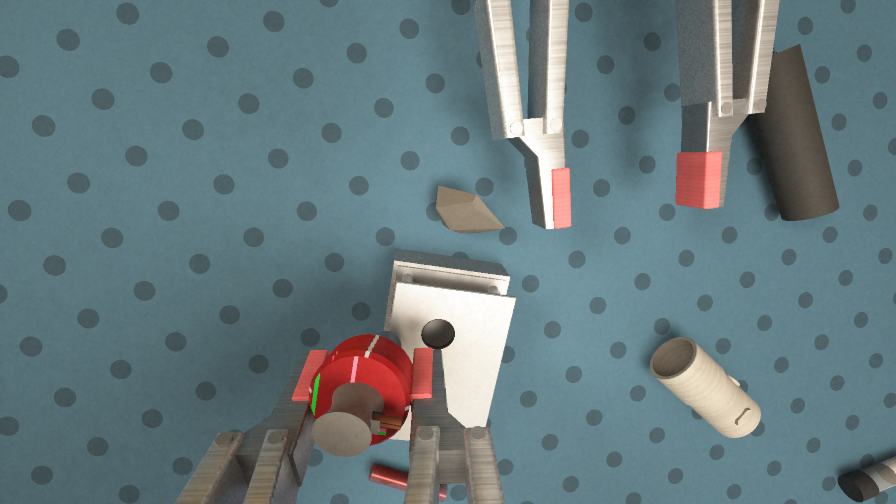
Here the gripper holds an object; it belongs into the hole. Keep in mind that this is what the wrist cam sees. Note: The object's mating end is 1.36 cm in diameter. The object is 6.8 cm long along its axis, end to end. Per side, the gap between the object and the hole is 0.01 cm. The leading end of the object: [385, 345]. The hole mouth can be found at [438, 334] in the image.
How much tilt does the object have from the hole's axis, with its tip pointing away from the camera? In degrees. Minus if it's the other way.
+9
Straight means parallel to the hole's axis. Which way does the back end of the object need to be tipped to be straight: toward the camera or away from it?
The back end needs to be tipped away from the camera.
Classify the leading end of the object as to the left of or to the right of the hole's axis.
Left
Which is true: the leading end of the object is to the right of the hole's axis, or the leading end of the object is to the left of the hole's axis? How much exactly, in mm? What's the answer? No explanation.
Left, 23 mm
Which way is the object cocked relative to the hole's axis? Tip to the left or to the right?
Right
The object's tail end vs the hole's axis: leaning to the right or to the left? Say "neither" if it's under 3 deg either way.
Left
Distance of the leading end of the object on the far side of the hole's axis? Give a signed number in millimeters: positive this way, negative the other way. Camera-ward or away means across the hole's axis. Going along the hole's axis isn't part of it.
+4
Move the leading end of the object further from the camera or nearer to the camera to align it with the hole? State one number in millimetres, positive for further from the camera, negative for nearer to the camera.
-4
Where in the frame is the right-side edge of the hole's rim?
[453, 334]
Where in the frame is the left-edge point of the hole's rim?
[422, 334]
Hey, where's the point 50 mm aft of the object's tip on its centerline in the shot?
[357, 402]
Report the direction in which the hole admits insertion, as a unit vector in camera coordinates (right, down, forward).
[-0.09, -0.29, 0.95]
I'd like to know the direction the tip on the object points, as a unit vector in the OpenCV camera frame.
[0.03, -0.14, 0.99]
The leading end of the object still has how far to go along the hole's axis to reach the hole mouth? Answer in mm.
1 mm
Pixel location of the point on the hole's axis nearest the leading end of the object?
[438, 335]
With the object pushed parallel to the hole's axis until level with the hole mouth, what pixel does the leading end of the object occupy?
[386, 344]
